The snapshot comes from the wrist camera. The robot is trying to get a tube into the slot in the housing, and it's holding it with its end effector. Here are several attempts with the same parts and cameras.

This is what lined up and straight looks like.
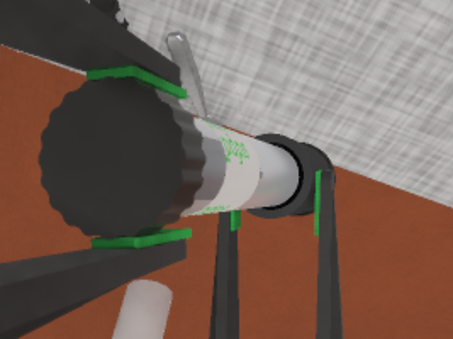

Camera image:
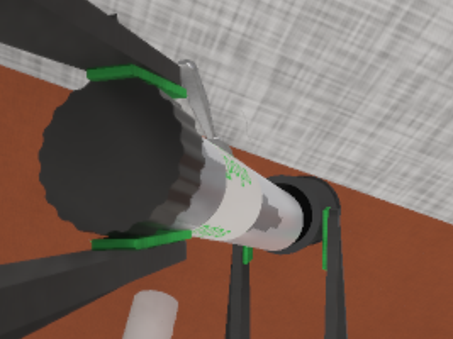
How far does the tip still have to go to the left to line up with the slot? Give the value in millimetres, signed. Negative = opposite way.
1
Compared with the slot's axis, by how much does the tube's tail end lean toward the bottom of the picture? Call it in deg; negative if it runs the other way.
-9
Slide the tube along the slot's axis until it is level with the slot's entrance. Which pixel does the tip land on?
(283, 218)
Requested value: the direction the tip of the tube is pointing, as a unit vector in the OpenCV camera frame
[0.27, 0.16, 0.95]

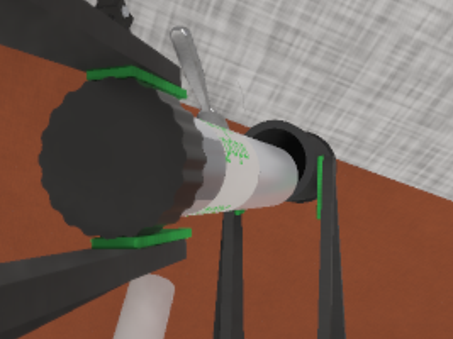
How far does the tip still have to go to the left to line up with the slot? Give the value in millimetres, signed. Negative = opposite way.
0
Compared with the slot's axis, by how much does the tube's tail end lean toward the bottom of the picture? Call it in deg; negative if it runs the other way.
0
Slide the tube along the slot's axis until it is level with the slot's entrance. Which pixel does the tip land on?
(273, 176)
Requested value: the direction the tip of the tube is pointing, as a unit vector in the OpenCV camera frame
[0.25, 0.01, 0.97]

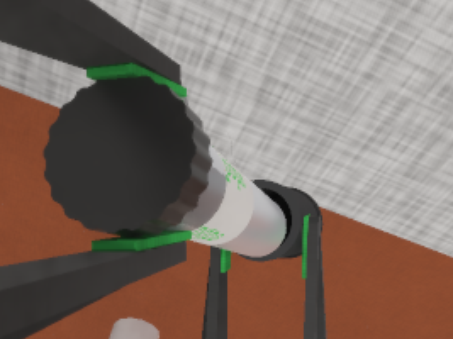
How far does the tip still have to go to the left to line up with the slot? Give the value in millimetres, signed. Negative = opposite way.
1
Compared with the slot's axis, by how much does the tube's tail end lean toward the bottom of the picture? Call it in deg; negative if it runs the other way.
-6
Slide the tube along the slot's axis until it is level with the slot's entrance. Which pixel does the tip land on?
(263, 227)
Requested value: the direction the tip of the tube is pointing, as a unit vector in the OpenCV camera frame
[0.20, 0.18, 0.96]
